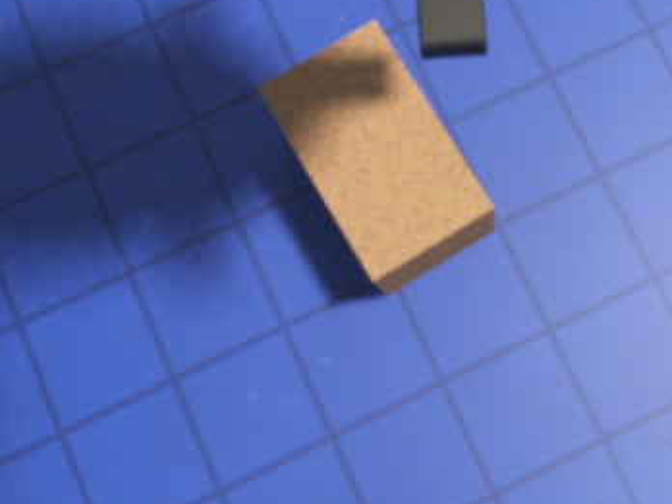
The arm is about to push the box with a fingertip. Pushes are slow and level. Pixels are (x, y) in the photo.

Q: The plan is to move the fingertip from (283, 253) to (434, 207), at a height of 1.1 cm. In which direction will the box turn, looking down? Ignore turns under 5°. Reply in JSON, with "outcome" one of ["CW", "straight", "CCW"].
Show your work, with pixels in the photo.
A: In the photo, it goes mostly right.
The center of mass is at (381, 163). Projected to the push's height, it's at (384, 169).
The push's line passes below the center of mass.
Pushing right, below the center of mass, turns it counterclockwise.
Answer: {"outcome": "CCW"}
